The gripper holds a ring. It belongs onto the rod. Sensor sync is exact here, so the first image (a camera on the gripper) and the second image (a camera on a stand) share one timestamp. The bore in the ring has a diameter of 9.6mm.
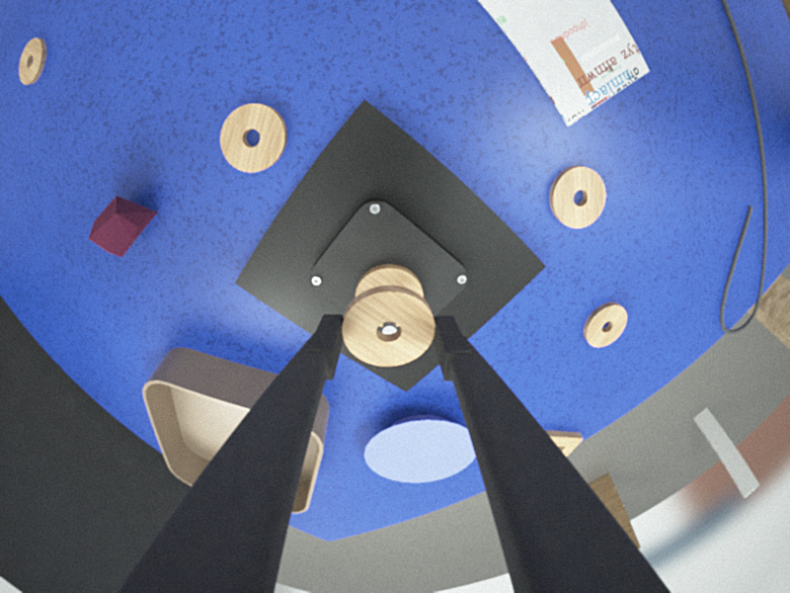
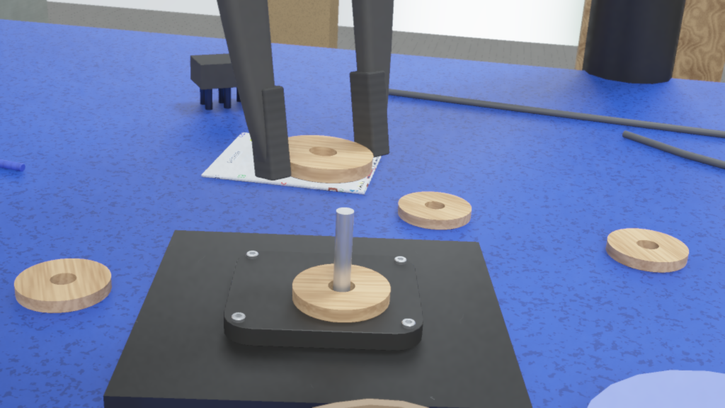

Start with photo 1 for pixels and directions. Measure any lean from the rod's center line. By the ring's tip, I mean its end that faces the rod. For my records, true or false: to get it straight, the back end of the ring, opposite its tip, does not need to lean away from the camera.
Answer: True
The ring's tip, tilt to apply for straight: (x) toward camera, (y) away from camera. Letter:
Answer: y
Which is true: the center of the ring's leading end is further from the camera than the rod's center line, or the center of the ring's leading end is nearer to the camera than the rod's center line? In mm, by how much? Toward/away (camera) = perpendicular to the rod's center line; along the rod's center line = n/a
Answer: Nearer, 12.6 mm
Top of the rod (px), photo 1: (389, 331)
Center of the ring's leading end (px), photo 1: (388, 324)
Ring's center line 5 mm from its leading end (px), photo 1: (388, 332)
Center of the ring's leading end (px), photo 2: (321, 165)
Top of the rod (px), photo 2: (345, 211)
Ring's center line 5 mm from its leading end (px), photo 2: (323, 151)
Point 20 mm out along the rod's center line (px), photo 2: (347, 155)
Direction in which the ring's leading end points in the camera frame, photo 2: [-0.10, 0.92, 0.38]
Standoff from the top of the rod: 12.7 mm
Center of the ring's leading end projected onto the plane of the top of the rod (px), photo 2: (320, 199)
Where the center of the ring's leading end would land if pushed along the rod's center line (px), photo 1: (388, 307)
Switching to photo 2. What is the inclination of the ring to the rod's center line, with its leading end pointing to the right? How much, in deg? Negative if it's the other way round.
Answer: -3
